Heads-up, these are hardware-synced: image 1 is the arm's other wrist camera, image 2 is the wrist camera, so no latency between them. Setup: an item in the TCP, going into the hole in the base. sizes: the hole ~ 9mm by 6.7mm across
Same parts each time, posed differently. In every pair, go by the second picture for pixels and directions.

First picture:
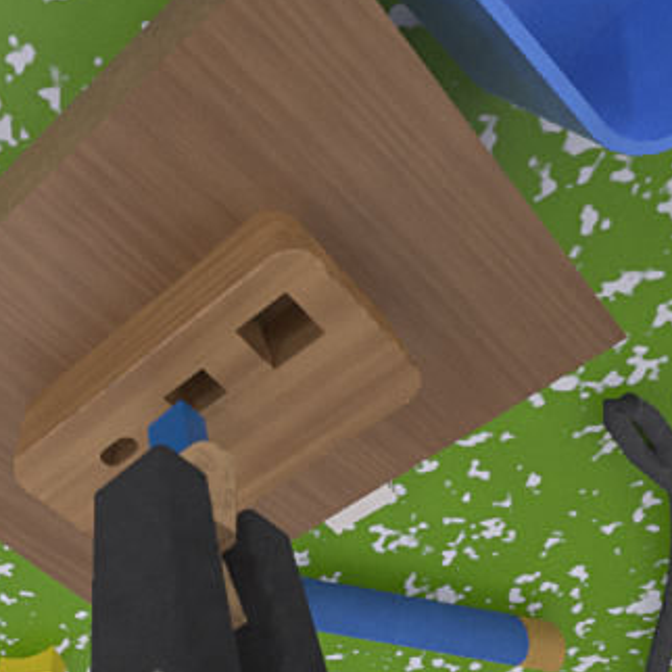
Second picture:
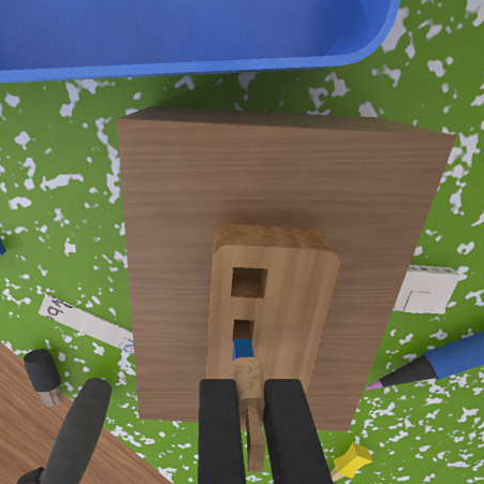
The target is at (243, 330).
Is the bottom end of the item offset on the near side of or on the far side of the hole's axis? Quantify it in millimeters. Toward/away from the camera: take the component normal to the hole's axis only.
far side, 4 mm
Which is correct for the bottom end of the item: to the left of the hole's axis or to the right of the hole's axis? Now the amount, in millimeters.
left, 1 mm
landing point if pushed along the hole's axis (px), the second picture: (241, 341)
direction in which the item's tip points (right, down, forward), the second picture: [0.00, -0.50, 0.87]

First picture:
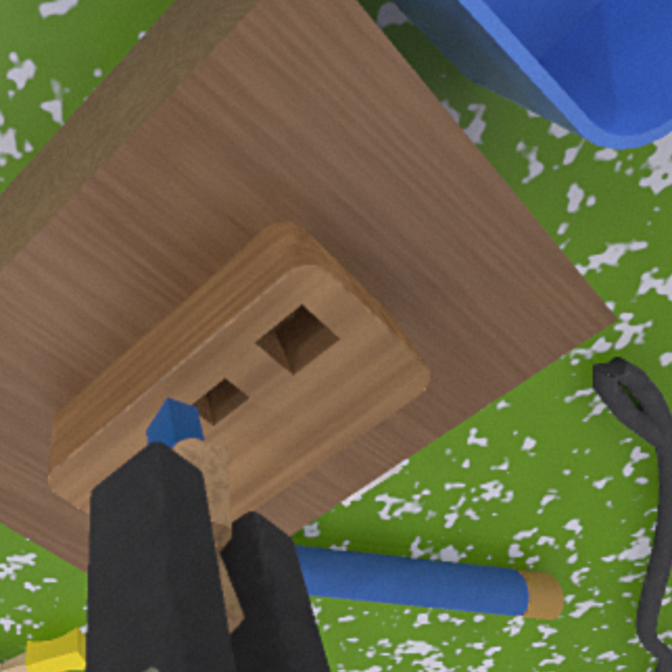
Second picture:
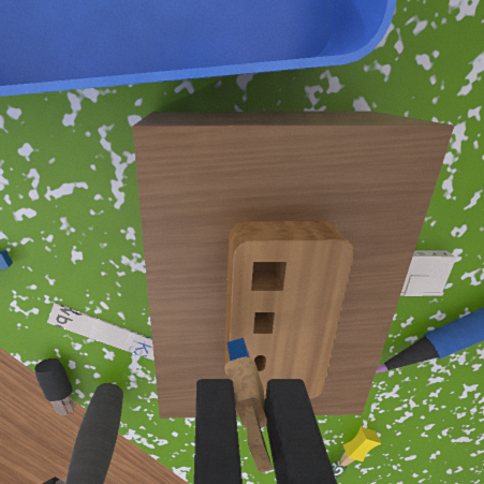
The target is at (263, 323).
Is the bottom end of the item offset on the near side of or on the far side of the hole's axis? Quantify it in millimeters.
far side, 2 mm
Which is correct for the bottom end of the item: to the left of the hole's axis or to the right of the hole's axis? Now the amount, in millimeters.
left, 10 mm
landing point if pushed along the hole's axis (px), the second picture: (235, 332)
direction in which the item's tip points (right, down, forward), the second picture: [-0.05, -0.50, 0.86]
